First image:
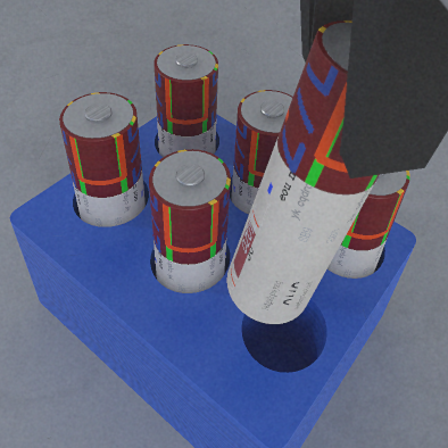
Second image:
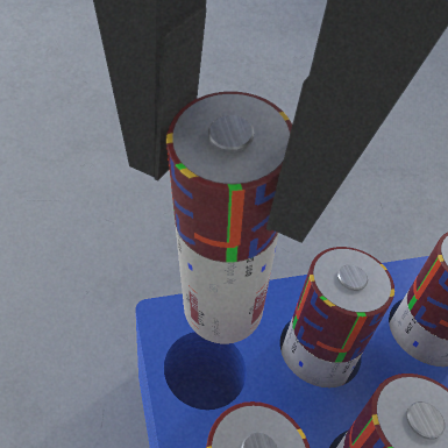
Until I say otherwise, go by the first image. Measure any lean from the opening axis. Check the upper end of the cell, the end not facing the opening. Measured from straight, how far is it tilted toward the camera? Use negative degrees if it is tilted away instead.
-4°
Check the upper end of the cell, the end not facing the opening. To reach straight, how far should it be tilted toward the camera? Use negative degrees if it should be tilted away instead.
4°
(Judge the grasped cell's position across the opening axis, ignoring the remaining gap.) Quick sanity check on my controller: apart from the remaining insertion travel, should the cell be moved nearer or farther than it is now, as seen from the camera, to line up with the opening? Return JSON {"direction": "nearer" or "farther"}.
{"direction": "farther"}
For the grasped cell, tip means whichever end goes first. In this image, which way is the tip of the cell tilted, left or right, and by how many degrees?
Left, 9 degrees
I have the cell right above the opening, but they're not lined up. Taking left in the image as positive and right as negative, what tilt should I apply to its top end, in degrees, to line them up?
9°
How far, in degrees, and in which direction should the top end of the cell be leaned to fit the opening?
9° to the left
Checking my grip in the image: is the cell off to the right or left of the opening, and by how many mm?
Left, 6.4 mm
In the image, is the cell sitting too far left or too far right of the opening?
Left
